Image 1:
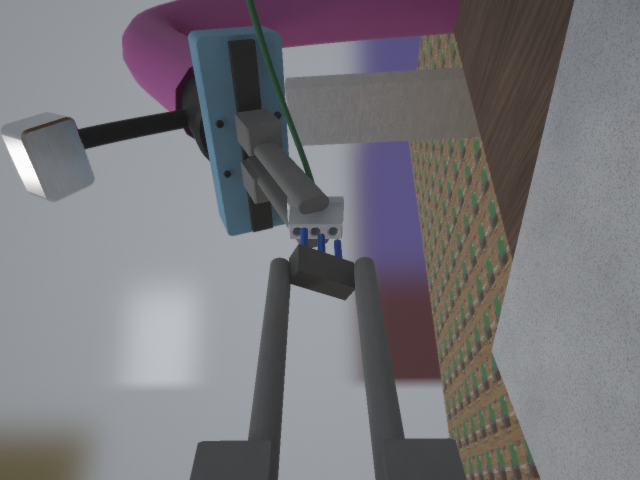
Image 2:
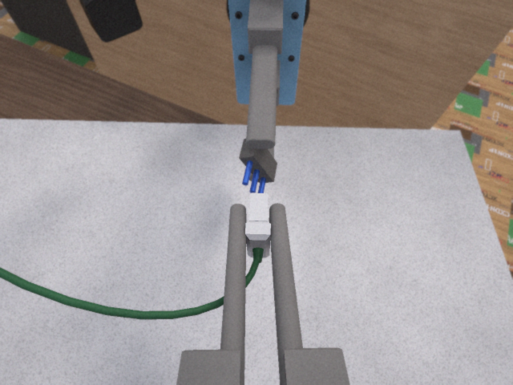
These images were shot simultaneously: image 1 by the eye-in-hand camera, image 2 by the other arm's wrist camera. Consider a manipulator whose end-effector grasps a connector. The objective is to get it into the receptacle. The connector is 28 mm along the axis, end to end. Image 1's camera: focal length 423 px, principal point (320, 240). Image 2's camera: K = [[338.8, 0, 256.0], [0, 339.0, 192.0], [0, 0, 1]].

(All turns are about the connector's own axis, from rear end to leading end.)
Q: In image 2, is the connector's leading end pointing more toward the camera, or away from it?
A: Toward
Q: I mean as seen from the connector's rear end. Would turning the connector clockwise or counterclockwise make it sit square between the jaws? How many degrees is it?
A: Counterclockwise, 26.9 deg
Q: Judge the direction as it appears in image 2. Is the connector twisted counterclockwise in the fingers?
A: Yes
